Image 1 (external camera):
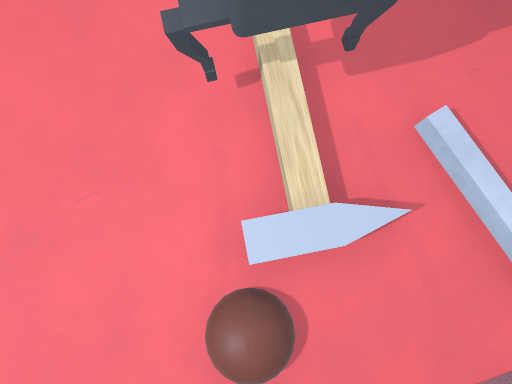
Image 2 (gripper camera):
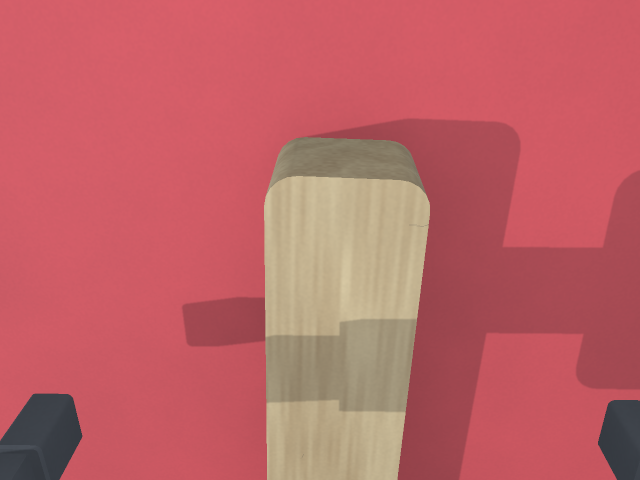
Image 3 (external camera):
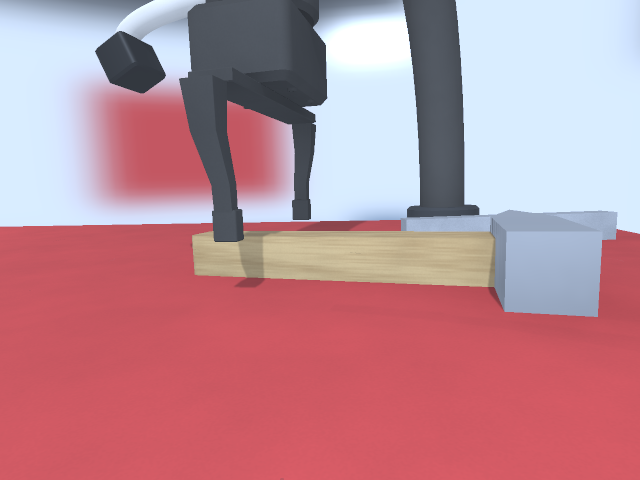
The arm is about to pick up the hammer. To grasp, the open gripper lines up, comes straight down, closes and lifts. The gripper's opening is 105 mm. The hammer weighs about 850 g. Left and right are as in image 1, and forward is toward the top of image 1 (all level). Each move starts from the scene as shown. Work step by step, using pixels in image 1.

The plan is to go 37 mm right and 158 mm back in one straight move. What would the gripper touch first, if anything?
Path of the gripper's tip: (280, 59) to (333, 259)
Height above the table: 27 mm to 27 mm
After 115 mm, a finger hits the hammer at (241, 222).
Answer: The hammer

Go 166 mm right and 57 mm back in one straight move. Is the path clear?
Path of the gripper's tip: (280, 59) to (494, 126)
Height above the table: 27 mm to 27 mm
Nothing is in the way.
Answer: Yes.
